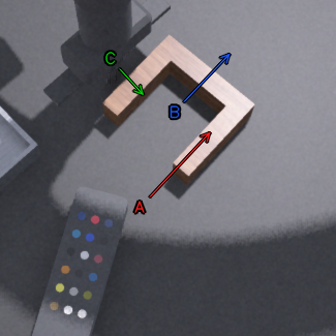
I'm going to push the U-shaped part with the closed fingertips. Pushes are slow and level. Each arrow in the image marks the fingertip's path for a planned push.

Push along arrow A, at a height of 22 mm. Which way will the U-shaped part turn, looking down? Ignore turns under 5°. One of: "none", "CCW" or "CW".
CCW
